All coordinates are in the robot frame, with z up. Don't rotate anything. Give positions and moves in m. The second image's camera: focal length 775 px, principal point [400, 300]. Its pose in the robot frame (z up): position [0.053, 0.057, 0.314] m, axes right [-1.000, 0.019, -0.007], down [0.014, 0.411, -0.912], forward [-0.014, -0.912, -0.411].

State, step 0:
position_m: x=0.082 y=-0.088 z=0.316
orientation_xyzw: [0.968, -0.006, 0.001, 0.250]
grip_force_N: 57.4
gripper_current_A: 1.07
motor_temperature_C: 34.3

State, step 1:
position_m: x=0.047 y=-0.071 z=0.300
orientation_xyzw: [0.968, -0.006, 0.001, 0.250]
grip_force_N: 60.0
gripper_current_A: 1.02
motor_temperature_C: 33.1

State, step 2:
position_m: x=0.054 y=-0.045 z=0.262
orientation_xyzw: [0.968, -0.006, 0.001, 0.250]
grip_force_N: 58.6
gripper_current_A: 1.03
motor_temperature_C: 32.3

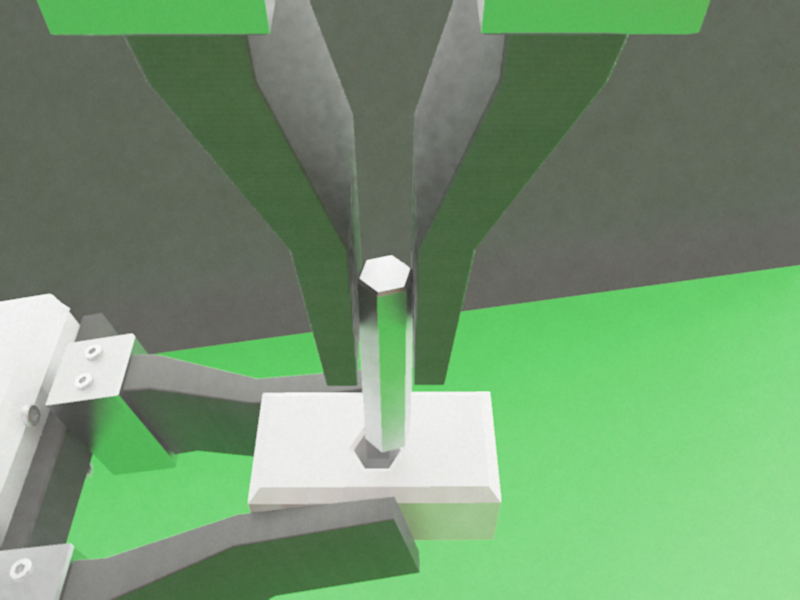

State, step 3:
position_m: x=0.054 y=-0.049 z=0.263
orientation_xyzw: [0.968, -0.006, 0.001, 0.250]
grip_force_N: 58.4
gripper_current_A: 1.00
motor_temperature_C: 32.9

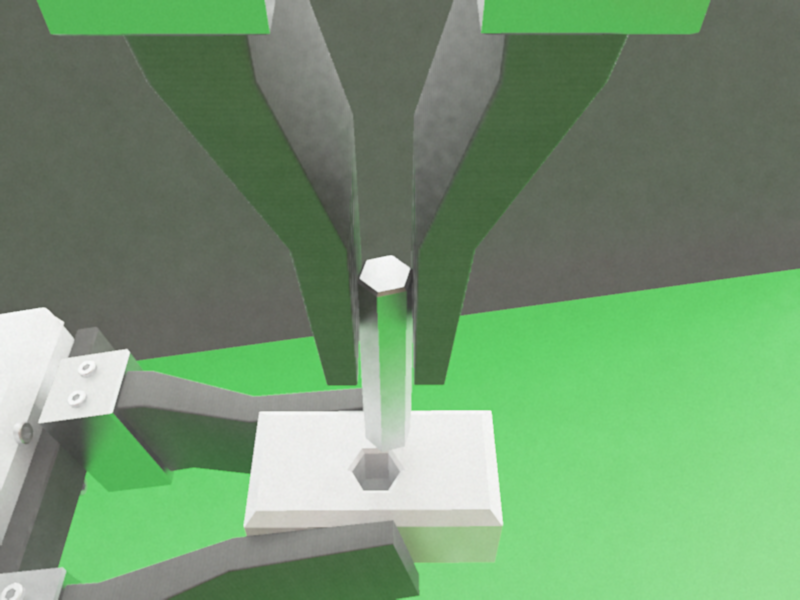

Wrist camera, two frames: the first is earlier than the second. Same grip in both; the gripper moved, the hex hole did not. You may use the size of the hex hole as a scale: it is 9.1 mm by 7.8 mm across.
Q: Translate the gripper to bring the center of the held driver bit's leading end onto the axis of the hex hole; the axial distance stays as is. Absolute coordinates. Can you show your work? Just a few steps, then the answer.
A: Now at x=0.054 y=-0.049 z=0.263
Move by x=0.002 y=0.004 z=-0.002
x: 0.054 + 0.002 = 0.056
y: -0.049 + 0.004 = -0.045
z: 0.263 - 0.002 = 0.261
Final answer: x=0.056 y=-0.045 z=0.261
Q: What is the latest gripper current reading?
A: 1.00 A
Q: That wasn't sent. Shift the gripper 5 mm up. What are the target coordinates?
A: x=0.054 y=-0.049 z=0.268
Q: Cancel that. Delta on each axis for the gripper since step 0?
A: x=-0.028 y=0.039 z=-0.053
